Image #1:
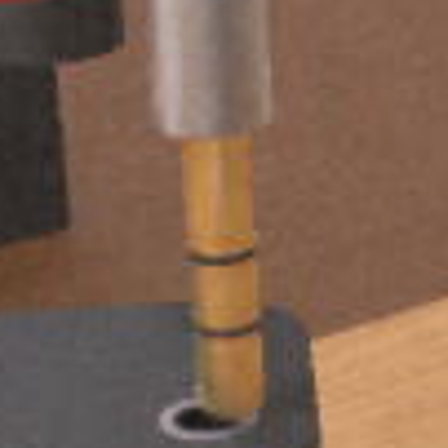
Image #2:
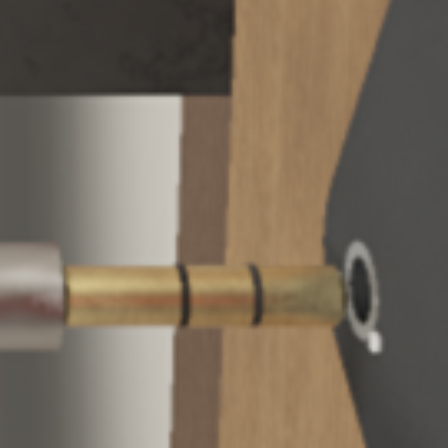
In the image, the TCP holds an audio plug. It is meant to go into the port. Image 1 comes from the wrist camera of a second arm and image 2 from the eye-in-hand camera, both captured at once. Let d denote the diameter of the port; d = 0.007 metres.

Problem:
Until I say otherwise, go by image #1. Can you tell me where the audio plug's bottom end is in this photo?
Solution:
(232, 410)
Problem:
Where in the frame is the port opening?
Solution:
(208, 418)
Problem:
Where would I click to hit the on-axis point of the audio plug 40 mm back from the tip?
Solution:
(205, 15)
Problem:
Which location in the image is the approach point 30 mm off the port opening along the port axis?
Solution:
(187, 130)
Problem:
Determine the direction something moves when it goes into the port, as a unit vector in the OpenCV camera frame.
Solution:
[0.06, 0.93, 0.37]
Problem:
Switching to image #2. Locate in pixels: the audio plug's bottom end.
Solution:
(341, 295)
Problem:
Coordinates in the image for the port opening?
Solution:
(360, 290)
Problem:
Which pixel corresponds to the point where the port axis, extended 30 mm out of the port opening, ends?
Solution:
(71, 290)
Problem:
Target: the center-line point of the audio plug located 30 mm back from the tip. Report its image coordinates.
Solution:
(56, 295)
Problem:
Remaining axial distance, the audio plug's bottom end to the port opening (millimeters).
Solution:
1.2 mm
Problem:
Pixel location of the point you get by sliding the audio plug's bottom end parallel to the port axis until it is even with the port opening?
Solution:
(352, 295)
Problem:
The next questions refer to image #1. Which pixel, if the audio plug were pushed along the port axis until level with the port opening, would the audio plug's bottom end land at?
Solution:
(233, 421)
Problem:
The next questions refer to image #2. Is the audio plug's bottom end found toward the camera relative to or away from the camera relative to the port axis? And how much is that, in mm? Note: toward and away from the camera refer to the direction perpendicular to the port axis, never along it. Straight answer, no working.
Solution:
away, 2.7 mm
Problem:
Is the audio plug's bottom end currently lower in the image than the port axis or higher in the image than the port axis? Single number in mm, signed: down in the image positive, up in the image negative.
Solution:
0.5
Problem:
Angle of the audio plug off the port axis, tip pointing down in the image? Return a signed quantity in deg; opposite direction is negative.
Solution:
0
